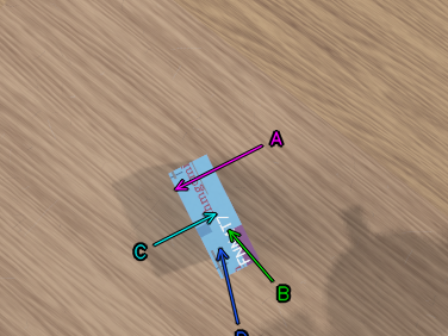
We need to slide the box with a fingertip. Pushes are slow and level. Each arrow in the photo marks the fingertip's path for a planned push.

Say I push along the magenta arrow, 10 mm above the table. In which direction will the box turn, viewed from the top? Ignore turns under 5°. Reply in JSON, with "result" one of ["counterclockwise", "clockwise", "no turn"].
{"result": "counterclockwise"}
